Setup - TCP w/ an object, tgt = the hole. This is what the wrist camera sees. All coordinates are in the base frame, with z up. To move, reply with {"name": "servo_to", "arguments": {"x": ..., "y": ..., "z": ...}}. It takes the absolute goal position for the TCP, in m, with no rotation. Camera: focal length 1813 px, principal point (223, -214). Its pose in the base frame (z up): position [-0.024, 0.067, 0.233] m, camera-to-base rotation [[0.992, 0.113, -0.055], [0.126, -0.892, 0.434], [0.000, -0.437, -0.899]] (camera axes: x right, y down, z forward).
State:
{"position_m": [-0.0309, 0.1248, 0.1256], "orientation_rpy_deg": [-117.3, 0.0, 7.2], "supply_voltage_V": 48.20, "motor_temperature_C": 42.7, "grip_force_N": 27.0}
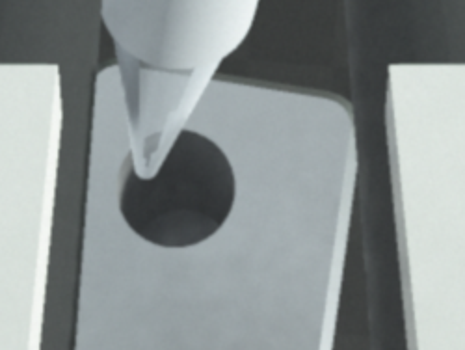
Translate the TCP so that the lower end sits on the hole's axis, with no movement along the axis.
{"name": "servo_to", "arguments": {"x": -0.0282, "y": 0.1254, "z": 0.1256}}
